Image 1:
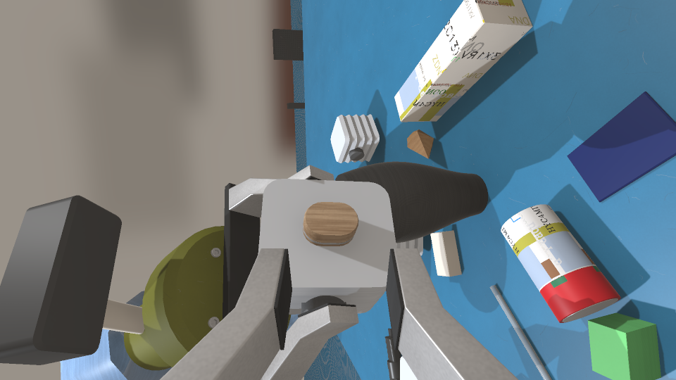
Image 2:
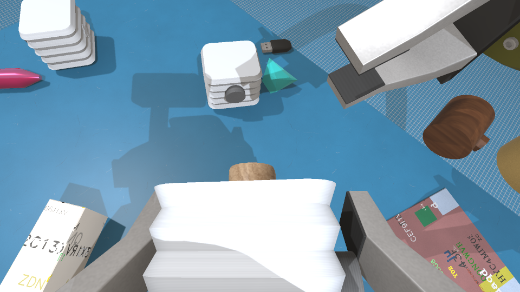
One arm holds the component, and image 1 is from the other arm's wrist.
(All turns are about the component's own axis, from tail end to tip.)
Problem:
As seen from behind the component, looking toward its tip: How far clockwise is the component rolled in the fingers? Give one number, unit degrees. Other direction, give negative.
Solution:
-6
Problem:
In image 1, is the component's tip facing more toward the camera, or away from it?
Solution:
Toward
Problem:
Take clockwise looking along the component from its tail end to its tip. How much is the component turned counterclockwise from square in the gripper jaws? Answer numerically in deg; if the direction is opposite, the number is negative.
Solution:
6
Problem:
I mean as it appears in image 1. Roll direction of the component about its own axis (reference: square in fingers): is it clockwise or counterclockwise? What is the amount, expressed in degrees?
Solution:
6 deg clockwise
